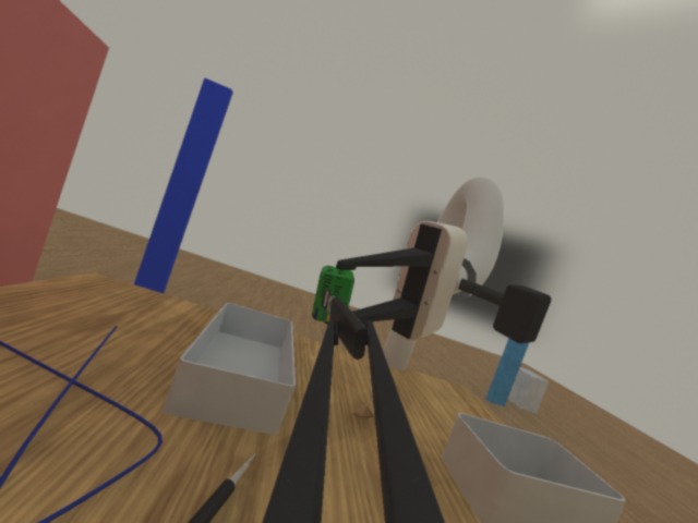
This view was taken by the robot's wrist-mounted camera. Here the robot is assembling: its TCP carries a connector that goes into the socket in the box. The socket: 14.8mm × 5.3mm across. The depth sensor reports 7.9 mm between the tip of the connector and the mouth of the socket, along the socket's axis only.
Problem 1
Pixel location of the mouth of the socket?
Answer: x=326, y=299
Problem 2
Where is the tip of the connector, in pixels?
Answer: x=330, y=305
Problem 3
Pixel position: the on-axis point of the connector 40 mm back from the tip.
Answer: x=354, y=336
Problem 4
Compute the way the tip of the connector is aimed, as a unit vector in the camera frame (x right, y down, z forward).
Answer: [-0.38, -0.29, 0.88]
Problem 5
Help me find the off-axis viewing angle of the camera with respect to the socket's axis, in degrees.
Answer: 21 degrees
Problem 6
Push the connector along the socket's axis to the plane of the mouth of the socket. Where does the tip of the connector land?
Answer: x=331, y=300
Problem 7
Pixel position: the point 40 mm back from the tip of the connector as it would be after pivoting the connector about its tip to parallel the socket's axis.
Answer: x=327, y=333
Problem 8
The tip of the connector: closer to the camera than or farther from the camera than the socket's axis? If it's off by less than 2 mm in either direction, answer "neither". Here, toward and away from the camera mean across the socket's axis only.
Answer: neither
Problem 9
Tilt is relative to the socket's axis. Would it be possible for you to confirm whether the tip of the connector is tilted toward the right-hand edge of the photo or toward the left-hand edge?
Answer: It is tilted toward the left-hand edge.
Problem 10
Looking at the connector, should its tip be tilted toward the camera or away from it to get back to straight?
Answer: away
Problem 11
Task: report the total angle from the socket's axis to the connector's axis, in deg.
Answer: 22 degrees
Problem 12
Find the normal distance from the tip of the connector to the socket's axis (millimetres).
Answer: 3.8 mm
